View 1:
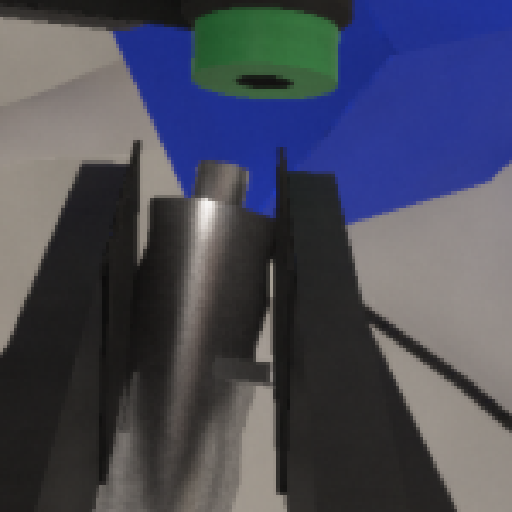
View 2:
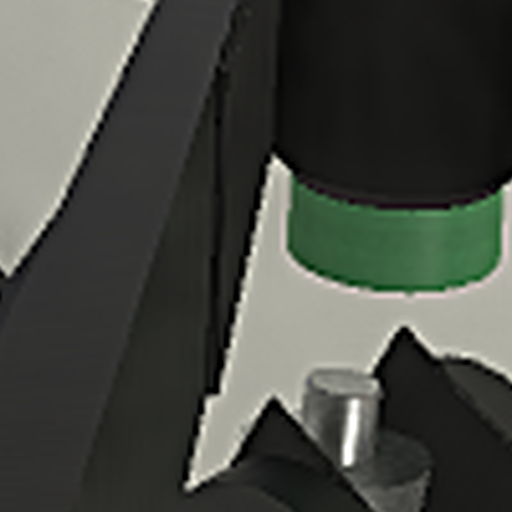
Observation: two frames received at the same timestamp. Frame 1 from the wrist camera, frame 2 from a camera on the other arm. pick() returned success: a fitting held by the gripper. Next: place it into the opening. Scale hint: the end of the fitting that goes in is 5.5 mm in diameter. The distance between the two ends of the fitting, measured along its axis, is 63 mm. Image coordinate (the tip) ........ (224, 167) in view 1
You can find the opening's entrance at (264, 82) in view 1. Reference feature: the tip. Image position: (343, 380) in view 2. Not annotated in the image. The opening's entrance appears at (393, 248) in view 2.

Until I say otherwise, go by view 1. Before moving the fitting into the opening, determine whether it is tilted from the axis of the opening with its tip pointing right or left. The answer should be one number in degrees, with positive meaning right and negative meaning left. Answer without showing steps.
7
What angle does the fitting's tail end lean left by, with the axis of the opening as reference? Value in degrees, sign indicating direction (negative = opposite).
7
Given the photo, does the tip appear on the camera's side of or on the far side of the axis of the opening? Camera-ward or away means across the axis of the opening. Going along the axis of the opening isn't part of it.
far side
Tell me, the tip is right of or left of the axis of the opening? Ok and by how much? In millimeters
3.8 mm left
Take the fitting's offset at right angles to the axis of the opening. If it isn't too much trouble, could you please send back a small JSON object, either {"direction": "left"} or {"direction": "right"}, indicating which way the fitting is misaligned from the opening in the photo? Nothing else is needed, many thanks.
{"direction": "left"}
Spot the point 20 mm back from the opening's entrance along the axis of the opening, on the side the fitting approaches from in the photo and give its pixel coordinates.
(256, 276)
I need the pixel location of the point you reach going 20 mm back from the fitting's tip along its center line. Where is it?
(188, 365)
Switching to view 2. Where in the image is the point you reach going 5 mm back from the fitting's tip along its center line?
(335, 450)
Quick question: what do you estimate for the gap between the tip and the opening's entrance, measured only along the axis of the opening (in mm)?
9.0
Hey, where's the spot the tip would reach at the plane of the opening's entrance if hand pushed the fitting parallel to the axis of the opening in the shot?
(349, 258)
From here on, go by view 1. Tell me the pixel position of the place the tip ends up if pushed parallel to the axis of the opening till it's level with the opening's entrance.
(228, 82)
